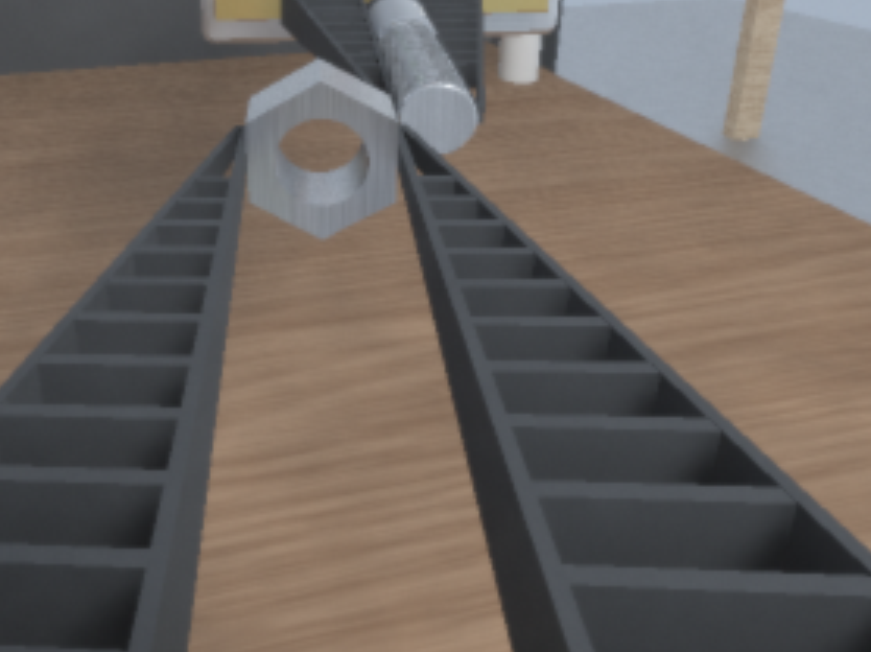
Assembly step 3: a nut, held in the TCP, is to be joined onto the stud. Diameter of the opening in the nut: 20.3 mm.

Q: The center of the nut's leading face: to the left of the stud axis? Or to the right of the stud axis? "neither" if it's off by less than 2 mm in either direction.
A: Left
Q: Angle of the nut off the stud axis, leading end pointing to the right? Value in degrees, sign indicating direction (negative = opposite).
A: -0.5
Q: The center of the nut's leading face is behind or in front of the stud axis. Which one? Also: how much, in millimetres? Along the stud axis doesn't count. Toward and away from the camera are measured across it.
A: In front, 8.2 mm
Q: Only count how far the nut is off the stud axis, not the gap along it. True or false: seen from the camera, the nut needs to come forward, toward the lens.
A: False
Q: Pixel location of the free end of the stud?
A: (437, 121)
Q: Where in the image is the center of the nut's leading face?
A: (319, 133)
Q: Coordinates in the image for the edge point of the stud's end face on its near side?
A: (430, 87)
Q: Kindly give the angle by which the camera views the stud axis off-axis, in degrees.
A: 25.0°
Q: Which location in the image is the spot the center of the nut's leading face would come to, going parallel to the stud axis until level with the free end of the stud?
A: (318, 116)
